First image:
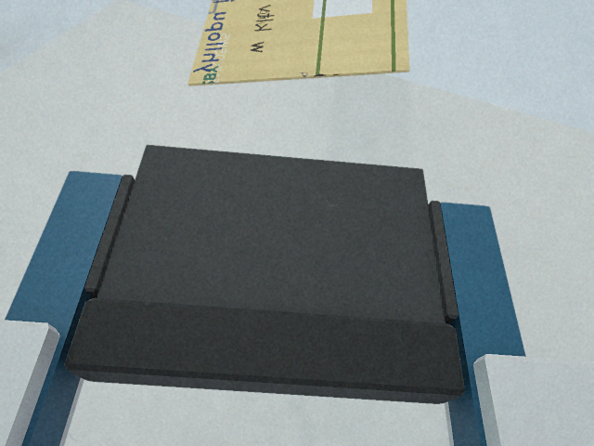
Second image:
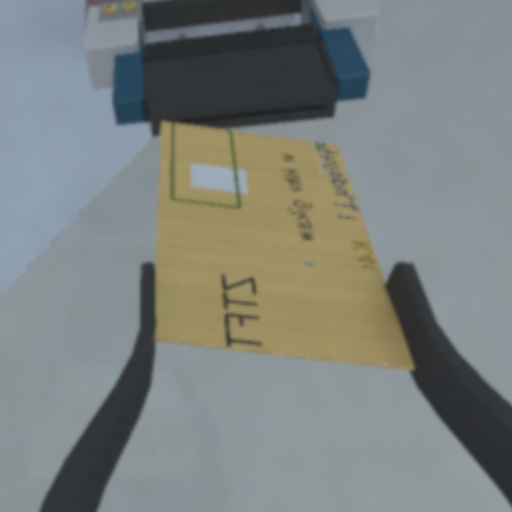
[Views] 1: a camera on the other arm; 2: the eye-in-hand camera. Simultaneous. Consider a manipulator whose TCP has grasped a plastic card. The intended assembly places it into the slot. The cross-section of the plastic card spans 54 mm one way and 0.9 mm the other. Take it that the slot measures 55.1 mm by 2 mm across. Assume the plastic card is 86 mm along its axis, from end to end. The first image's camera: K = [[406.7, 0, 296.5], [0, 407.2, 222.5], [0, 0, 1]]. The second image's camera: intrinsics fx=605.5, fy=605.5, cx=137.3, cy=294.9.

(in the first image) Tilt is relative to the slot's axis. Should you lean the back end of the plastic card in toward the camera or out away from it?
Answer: away
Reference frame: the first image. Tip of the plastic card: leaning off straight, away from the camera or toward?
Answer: Away
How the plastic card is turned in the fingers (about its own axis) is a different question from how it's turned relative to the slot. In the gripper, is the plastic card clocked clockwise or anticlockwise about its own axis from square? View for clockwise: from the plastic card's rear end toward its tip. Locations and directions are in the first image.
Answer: Clockwise
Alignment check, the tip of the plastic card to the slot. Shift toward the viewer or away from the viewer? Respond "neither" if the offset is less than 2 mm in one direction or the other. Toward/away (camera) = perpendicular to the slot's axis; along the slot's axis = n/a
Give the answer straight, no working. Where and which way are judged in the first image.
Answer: Away
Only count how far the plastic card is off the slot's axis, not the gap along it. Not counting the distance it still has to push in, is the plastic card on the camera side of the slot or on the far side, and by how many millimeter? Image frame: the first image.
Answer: On the camera side, 7.9 mm.
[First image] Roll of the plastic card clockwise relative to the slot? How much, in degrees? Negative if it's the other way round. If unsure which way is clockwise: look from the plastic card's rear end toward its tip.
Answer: 13.8
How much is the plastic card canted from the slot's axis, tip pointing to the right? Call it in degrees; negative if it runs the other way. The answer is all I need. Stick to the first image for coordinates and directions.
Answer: -2.2
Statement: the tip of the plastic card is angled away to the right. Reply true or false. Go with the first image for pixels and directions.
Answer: false
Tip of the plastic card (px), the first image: (292, 78)
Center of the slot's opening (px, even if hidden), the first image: (285, 168)
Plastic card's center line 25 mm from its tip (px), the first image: (302, 10)
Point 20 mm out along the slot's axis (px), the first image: (290, 107)
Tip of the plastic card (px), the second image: (249, 133)
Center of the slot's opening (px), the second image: (241, 116)
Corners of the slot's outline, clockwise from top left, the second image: (160, 122), (325, 105), (324, 110), (161, 127)
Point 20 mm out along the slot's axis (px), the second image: (249, 153)
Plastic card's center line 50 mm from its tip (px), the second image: (266, 240)
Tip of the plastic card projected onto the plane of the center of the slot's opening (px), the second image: (241, 95)
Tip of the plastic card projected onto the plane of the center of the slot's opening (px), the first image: (287, 145)
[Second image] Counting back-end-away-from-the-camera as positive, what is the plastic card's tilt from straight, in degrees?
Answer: -5.2 degrees
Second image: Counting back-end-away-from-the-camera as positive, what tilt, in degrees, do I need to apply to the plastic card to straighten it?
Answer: 5.2 degrees
